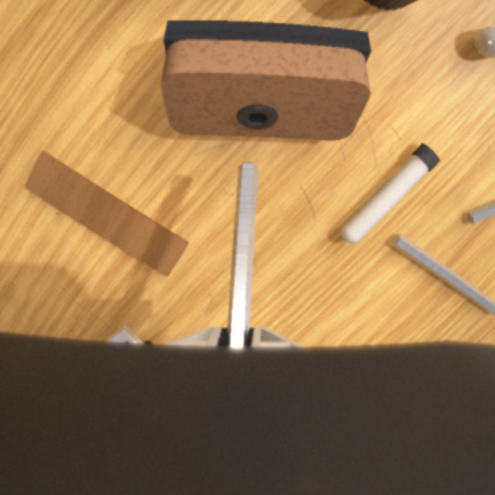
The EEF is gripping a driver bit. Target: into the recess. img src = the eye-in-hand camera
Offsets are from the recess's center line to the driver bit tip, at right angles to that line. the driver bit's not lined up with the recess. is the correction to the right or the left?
to the right

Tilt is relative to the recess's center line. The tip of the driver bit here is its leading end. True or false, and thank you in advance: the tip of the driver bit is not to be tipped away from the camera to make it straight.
False

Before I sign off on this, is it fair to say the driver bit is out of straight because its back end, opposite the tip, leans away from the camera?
Yes

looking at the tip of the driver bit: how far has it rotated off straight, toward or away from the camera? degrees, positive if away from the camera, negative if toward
-3°

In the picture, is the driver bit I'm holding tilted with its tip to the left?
No

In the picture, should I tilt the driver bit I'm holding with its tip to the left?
Yes

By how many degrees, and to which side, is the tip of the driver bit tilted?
3° to the right
